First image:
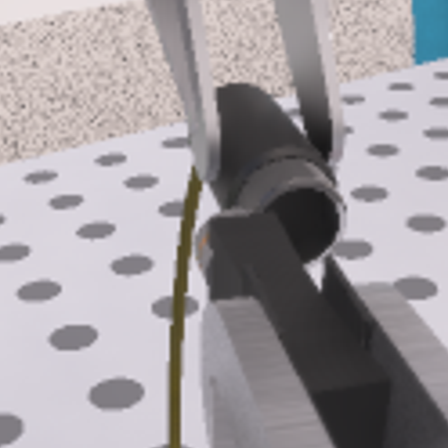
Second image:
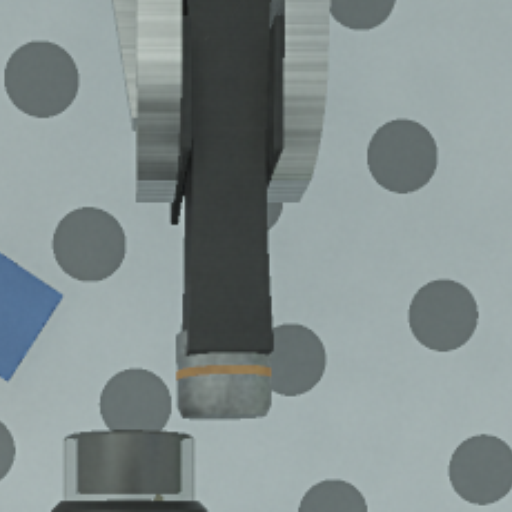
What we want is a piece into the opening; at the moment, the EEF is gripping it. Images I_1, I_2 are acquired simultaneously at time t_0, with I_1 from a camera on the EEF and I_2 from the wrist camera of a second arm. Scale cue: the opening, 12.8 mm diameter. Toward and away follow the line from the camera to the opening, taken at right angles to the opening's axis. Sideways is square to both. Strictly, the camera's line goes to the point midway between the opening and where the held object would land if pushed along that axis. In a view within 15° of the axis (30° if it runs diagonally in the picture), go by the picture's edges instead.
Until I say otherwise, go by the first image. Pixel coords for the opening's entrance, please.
[299, 227]
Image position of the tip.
[229, 241]
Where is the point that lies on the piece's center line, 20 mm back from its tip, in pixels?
[266, 306]
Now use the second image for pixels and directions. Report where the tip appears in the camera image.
[223, 416]
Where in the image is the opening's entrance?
[129, 436]
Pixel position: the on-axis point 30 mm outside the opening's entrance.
[129, 190]
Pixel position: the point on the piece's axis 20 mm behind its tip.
[222, 249]
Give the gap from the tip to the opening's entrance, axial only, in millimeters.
2.4
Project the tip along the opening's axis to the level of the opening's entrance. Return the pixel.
[223, 436]
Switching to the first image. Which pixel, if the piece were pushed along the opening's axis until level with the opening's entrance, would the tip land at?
[226, 233]
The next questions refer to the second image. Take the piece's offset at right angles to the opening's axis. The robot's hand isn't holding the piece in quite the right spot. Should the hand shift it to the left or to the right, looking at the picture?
It should shift it to the left.
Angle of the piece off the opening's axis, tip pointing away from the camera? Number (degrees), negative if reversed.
3
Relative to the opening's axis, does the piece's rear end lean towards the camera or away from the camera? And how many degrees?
3 degrees towards
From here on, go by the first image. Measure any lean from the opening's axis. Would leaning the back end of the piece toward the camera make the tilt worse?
Yes
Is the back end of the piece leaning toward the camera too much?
Yes
